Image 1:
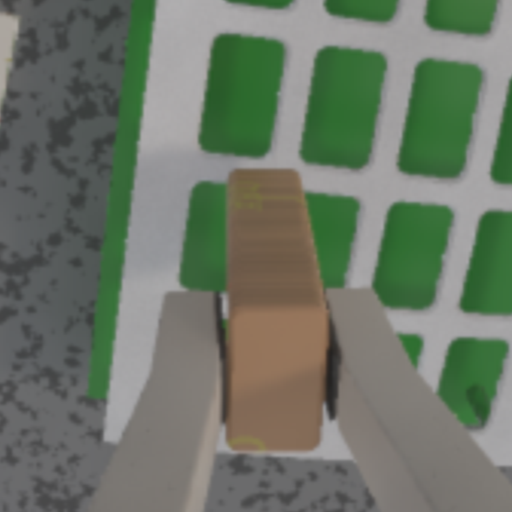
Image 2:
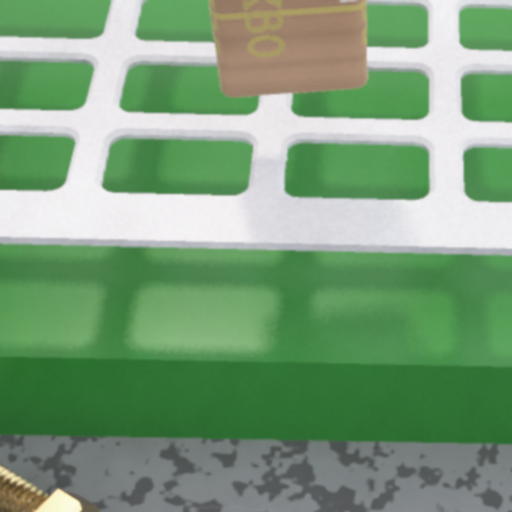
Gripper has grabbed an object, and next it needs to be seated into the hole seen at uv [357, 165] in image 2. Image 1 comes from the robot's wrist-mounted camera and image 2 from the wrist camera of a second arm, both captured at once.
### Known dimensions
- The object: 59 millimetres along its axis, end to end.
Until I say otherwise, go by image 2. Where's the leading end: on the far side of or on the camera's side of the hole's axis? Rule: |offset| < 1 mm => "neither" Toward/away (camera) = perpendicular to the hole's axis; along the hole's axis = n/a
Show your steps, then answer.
Image 2: leading end at [292, 67], hole at [357, 165]
Image 1: leading end at [263, 226], hole at [220, 241]
Let g be the gap along the axis, d the offset away from image 2's camera, and s the offset to the right in image 2
s ≈ -10.3 mm
In image 2 it looks 15.9 mm out along the axis: 0.75 g + 0.67 d + 0.02 s = 15.9
In image 1 it looks 8.5 mm across the axis (right is positive): 0.98 d - 0.22 s = 8.5
Solving: g = 15.8 mm, d = 6.4 mm
Final answer: Far side
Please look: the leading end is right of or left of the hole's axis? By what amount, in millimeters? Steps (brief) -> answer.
Leading end at [292, 67], hole at [357, 165]
Gap along the axis ≈ 16.0 mm
Pushed straight in, it lands at [296, 142]
Its miss has a component of 59.9 px left
Scale that way ≈ 5.79 px/mm
Offset = 59.9 / 5.79 = 10.3 mm
Final answer: Left, 10.3 mm
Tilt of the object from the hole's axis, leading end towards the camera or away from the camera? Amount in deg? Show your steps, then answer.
Leading end at [292, 67]
10 mm back along its center line: [288, 19]
If it were straight, that would be at [289, 16]
The difference has a component of 2.8 px towards the camera
At about 3.82 px/mm, that's 2.8 / 3.82 = 0.7 mm
Its tail end leans asin(0.7 / 10) = 4° that way, so its leading end points away from the camera
Final answer: Away, 4°
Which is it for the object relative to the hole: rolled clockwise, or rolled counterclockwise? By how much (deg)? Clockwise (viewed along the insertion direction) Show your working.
Across its leading end, its midline runs from [224, 72] to [359, 62]
Matched to the hole, that would run from [225, 66] to [359, 68]
So it's rolled about 8° counterclockwise
Final answer: Counterclockwise, 8°
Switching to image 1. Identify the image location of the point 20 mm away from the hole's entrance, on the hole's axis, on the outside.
[227, 283]
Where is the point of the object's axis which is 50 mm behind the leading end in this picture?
[273, 354]
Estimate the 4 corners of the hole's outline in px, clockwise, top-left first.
[192, 180], [265, 188], [246, 298], [176, 291]
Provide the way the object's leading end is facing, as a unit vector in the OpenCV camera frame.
[0.04, -0.22, 0.97]
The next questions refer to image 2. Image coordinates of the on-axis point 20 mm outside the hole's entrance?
[356, 70]
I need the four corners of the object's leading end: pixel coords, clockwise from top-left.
[223, 47], [355, 38], [363, 88], [226, 98]
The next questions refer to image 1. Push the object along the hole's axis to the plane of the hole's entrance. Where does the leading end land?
[255, 195]
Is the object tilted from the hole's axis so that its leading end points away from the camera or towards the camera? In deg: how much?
Away, 2°
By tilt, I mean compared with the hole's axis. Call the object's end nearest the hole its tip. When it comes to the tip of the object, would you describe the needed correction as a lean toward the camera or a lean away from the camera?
Toward
